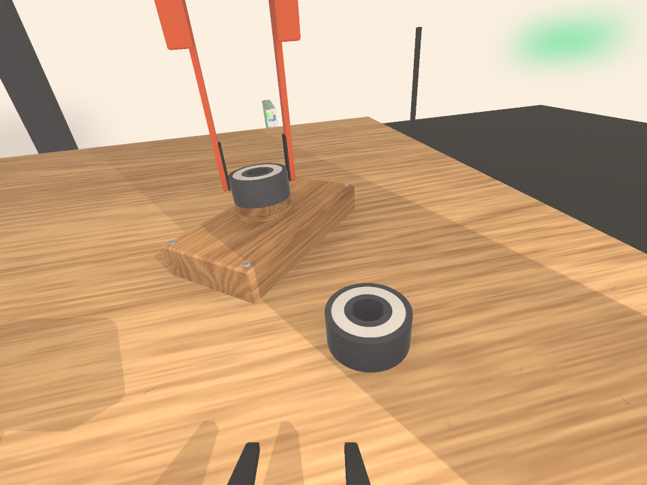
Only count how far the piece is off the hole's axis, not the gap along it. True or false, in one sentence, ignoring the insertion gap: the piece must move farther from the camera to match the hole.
True, it must move farther from the camera.
